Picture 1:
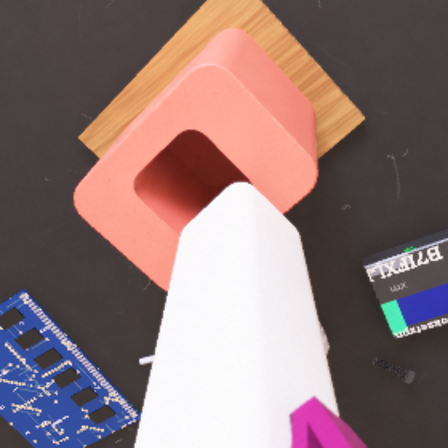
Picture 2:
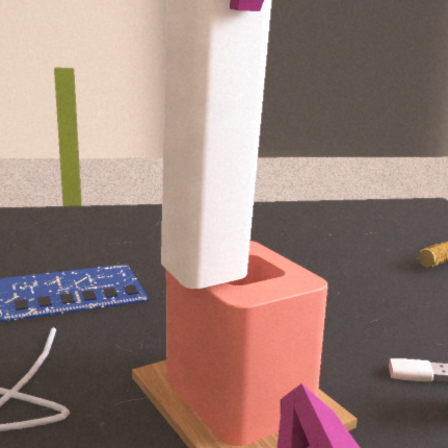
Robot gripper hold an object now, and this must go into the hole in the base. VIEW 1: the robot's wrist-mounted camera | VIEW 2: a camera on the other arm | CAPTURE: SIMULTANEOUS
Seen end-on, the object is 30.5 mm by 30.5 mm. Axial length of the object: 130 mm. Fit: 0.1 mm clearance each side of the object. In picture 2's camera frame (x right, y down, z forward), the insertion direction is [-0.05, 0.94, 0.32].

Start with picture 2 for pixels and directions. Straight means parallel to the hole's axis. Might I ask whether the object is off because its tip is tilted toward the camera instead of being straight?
No

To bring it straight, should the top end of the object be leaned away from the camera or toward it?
Lean it 5.9 degrees away from the camera.

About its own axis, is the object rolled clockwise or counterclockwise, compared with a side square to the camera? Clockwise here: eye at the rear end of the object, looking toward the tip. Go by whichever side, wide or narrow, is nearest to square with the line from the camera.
Counterclockwise

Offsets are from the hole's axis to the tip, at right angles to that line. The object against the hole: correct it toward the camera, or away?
away

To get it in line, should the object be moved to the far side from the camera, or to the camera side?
To the far side from the camera, 11.7 mm.

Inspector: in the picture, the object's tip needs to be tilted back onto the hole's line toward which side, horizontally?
Right

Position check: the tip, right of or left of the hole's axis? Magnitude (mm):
Left, 18.0 mm
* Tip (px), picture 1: [240, 239]
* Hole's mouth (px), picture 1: [193, 188]
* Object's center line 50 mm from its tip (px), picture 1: [240, 317]
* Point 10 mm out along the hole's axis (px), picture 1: [188, 200]
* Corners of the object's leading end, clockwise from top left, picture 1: [172, 238], [241, 174], [308, 240], [239, 299]
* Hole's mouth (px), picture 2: [244, 269]
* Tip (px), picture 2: [203, 267]
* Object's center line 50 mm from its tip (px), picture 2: [209, 156]
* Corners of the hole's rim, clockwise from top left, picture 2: [198, 263], [253, 253], [290, 274], [232, 287]
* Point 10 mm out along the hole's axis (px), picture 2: [244, 248]
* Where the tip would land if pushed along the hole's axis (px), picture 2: [203, 278]
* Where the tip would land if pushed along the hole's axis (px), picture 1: [241, 233]
